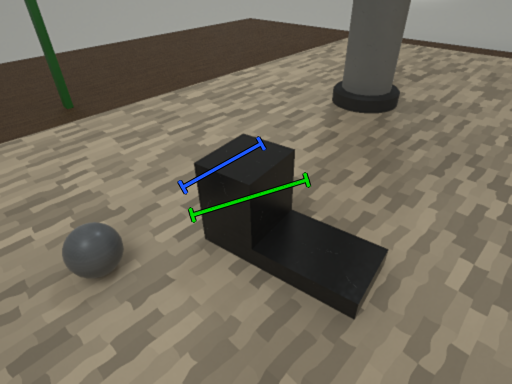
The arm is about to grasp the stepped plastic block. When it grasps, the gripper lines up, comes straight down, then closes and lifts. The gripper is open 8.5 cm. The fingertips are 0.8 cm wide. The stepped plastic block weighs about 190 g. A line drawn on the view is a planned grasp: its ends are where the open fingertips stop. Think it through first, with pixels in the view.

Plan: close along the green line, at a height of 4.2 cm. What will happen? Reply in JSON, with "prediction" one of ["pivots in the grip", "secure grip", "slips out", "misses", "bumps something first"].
Open fingertips: [192, 215] and [306, 180]
Way in: clear.
The fingers overlap it by 2.4 cm from their tips.
Width at the pads: 5.8 cm
Once gripped, the pads press on it about 30° from head-on.
Weight: about 190 g
Center of mass: [265, 212], 0.2 cm horizontally from the middle of where it's gripped
The pads can hold that.
Answer: {"prediction": "secure grip"}
